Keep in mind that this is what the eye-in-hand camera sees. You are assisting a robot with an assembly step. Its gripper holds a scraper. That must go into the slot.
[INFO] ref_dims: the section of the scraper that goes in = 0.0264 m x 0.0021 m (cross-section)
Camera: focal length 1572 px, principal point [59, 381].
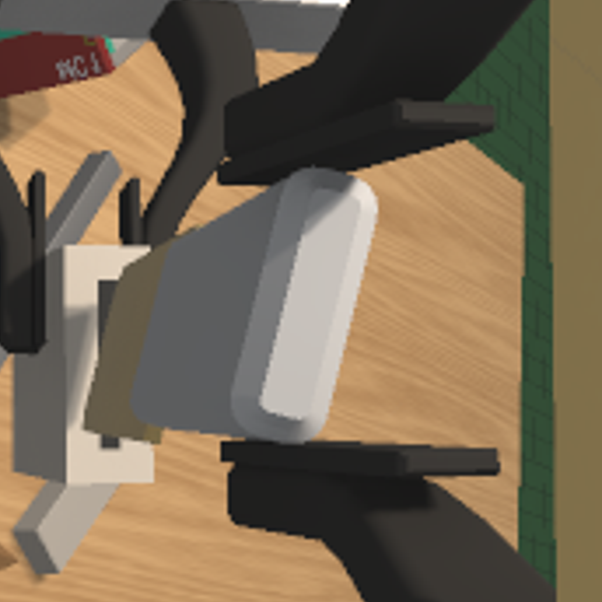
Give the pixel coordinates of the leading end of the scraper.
[102, 351]
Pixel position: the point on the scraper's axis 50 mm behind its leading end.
[151, 340]
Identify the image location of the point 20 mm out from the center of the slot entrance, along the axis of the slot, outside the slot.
[142, 361]
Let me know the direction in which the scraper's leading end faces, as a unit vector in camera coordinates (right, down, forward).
[-0.10, 0.01, 0.99]
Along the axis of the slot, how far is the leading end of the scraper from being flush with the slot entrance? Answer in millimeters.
Can't tell exactly when looking along the axis: roughly 0 to 24 mm. A look from the side would settle it.
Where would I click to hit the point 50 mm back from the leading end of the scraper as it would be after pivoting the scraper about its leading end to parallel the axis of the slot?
[197, 340]
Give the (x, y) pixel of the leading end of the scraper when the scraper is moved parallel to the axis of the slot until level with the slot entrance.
[97, 352]
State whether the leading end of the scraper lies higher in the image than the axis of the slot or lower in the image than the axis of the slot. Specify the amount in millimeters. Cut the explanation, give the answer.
higher, 2.0 mm
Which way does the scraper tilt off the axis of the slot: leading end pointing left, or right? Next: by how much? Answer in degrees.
right, 7 degrees
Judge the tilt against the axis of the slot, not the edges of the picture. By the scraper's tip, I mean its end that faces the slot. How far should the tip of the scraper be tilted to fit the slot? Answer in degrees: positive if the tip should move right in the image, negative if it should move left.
-7°
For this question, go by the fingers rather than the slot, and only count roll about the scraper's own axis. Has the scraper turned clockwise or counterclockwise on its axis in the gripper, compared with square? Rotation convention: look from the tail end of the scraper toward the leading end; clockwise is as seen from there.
clockwise
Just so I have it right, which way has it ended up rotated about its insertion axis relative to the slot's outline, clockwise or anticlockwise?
Clockwise
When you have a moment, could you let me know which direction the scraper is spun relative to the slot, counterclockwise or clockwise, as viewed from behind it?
Clockwise
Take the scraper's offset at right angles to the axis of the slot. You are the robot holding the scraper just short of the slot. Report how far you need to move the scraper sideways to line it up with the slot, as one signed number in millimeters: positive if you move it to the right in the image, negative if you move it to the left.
+2.0 mm
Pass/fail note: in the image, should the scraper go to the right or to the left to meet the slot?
To the right
